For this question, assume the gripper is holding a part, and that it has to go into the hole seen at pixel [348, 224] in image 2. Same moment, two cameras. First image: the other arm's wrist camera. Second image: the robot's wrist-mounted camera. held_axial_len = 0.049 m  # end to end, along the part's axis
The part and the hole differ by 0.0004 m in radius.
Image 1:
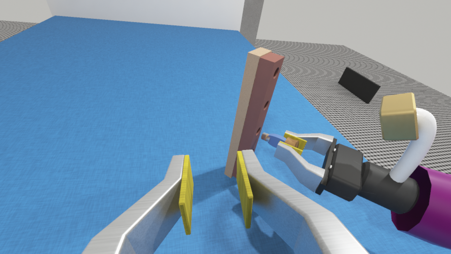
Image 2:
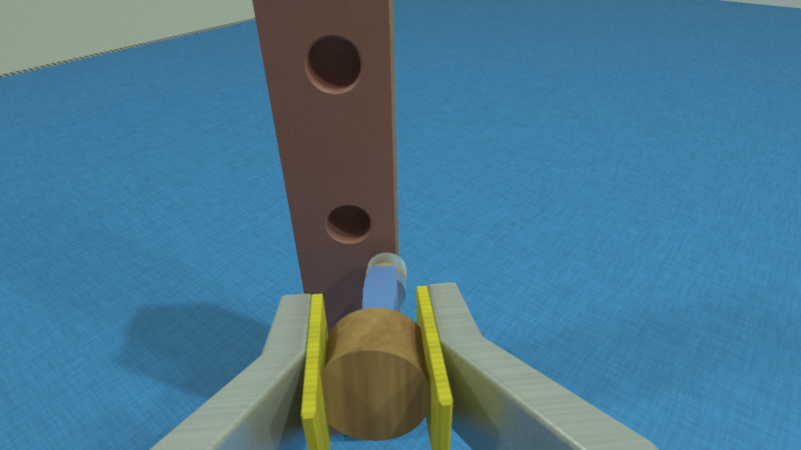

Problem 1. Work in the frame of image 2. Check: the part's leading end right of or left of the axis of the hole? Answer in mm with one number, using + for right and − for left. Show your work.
Tip at (387, 269), hole at (348, 224)
Gap along the axis ≈ 5.5 mm
Pushed straight in, it lands at (386, 256)
Its miss has a component of 38.3 px right
Scale that way ≈ 3.62 px/mm
Offset = 38.3 / 3.62 = 10.6 mm
=> 10.6
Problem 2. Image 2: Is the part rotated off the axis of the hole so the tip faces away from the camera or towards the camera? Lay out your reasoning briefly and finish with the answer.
Tip at (387, 269)
30 mm back along its center line: (379, 335)
If it were straight, that would be at (389, 356)
The difference has a component of 18.1 px towards the camera
At about 3.05 px/mm, that's 18.1 / 3.05 = 5.9 mm
Its tail end leans asin(5.9 / 30) = 11° that way, so its tip points away from the camera
=> away
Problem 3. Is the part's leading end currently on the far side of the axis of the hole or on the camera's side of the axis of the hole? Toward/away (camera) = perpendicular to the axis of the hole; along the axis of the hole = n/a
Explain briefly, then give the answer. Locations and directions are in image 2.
Image 2: tip at (387, 269), hole at (348, 224)
Image 1: tip at (262, 135), hole at (258, 131)
Let g be the gap along the axis, d the offset away from image 2's camera, and s the offset to the right in image 2
s ≈ 10.6 mm
In image 2 it looks 11.4 mm out along the axis: 0.58 g + 0.81 d - 0.06 s = 11.4
In image 1 it looks 8.8 mm out along the axis: 0.97 g + 0.13 d + 0.19 s = 8.8
Solving: g = 5.5 mm, d = 10.9 mm
=> far side
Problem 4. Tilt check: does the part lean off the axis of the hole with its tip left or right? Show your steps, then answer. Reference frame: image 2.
Tip at (387, 269)
30 mm back along its center line: (379, 335)
If it were straight, that would be at (389, 356)
The difference has a component of 11.1 px left
At about 4.52 px/mm, that's 11.1 / 4.52 = 2.5 mm
Its tail end leans asin(2.5 / 30) = 5° that way, so its tip points right
=> right
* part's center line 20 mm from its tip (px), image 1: (275, 140)
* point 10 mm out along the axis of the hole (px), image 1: (264, 134)
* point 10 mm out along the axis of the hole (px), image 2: (347, 247)
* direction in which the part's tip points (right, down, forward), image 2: [0.03, -0.40, 0.92]
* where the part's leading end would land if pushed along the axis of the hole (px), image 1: (259, 134)
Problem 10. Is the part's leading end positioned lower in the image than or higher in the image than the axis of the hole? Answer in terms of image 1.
lower
